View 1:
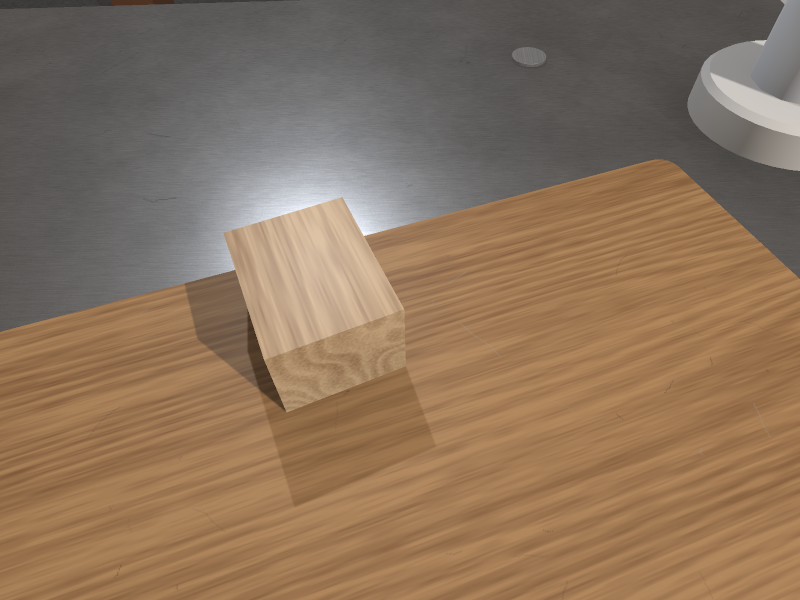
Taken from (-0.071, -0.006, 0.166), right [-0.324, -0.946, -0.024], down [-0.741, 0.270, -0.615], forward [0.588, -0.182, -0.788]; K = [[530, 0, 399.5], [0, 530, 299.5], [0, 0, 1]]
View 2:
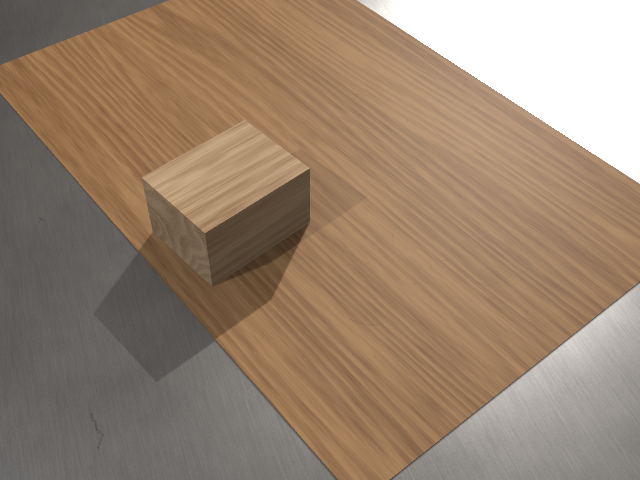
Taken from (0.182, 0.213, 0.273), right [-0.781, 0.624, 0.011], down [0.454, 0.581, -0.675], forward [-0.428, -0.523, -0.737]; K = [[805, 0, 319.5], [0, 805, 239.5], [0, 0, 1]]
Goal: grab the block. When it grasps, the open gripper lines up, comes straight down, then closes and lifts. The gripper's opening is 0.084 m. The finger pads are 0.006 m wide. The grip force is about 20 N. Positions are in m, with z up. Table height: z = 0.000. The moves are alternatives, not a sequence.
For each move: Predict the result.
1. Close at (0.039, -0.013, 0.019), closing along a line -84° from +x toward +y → It's held firmly, and lifts cleanly.
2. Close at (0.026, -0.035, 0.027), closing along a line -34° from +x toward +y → A finger catches its edge, and pushes it aside.
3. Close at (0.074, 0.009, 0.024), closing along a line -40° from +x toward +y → It slips out as the fingers close.
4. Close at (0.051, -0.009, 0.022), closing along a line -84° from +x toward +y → It's held firmly, and lifts cleanly.
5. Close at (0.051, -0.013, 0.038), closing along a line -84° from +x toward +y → The fingers miss it, and close on air.
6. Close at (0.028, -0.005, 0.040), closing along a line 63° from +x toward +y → The fingers miss it, and close on air.
